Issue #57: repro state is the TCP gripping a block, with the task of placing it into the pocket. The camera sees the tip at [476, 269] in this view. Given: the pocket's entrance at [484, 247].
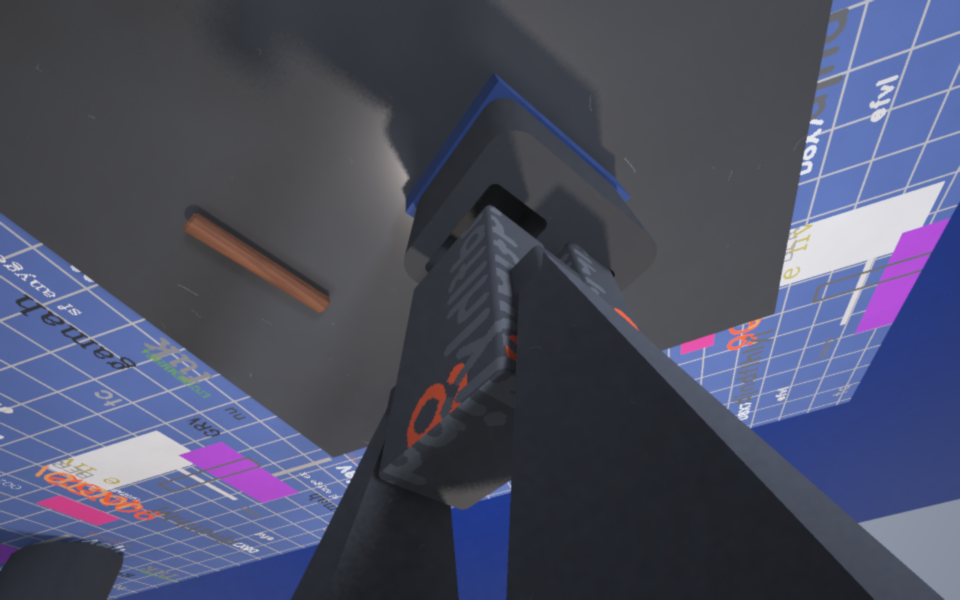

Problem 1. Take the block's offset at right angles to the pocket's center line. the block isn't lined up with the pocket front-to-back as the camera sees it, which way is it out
forward, toward the camera

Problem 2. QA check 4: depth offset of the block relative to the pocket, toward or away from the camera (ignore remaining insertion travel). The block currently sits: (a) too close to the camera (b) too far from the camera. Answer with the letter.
a

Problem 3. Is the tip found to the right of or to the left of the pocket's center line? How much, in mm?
2.5 mm left

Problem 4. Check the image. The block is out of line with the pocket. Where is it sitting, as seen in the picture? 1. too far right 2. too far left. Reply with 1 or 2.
2

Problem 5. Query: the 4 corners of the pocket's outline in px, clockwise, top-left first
[493, 180], [550, 223], [476, 301], [422, 269]

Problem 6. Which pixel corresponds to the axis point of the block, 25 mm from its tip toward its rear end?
[477, 328]

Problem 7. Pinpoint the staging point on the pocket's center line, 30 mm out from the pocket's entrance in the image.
[487, 306]

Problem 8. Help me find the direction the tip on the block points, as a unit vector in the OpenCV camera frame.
[-0.02, -0.59, 0.80]

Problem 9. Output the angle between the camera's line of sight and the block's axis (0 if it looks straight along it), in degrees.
32

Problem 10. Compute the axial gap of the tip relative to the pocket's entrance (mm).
14.6

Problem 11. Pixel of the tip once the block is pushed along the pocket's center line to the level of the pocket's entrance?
[475, 244]

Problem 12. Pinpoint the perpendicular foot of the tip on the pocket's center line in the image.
[485, 272]
